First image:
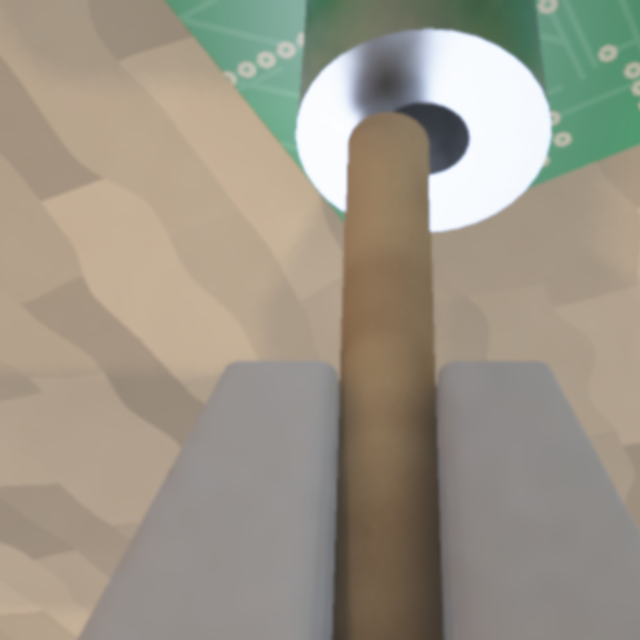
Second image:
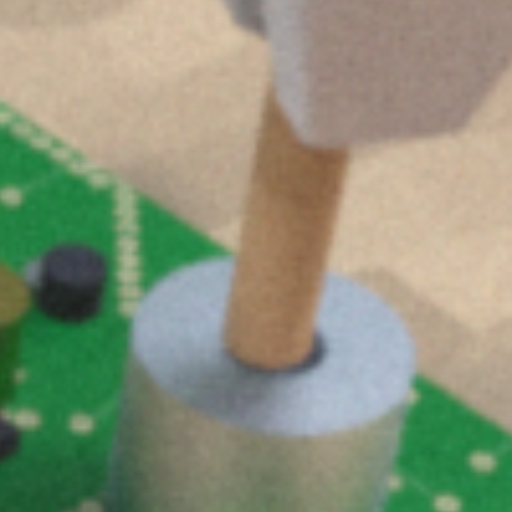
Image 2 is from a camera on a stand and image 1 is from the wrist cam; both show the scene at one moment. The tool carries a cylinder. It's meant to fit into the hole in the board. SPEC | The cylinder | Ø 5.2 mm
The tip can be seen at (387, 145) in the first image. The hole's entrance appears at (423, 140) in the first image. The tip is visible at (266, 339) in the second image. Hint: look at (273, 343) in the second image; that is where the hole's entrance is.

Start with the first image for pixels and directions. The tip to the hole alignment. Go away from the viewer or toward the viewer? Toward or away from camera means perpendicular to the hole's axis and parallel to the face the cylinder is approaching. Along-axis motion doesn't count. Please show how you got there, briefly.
The first image: tip at (387, 145), hole at (423, 140)
The second image: tip at (266, 339), hole at (273, 343)
Let g be the gap along the axis, d the offset away from the first image's camera, and s the offset to the right in the first image
s ≈ -2.3 mm
In the first image it looks 0.2 mm out along the axis: 0.65 g + 0.76 d + 0.02 s = 0.2
In the second image it looks -0.5 mm across the axis (right is positive): 0.89 d - 0.46 s = -0.5
Solving: g = 2.4 mm, d = -1.8 mm
So: away

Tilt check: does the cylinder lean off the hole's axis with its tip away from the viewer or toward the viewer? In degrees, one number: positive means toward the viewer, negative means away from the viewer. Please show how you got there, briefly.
Tip at (387, 145)
30 mm back along its center line: (387, 567)
If it were straight, that would be at (387, 567)
The difference has a component of 0.0 px away from the viewer
At about 9.85 px/mm, that's 0.0 / 9.85 = 0.0 mm
Its back end leans asin(0.0 / 30) = 0° that way
So: 0

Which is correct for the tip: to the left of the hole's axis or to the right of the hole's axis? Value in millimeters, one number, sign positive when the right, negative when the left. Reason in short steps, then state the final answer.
Tip at (387, 145), hole at (423, 140)
Gap along the axis ≈ 2.4 mm
Pushed straight in, it lands at (387, 120)
Its miss has a component of 35.4 px to the left
Scale that way ≈ 15.45 px/mm
Offset = 35.4 / 15.45 = 2.3 mm
So: -2.3
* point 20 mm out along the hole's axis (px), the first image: (430, 382)
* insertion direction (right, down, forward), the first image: [0.00, -0.83, 0.56]
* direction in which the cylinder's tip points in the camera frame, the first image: [0.00, -0.83, 0.56]
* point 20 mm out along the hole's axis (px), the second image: (327, 67)
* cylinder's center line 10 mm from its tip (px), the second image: (292, 203)
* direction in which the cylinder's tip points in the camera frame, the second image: [0.00, 0.75, 0.66]
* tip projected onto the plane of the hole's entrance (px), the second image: (259, 371)
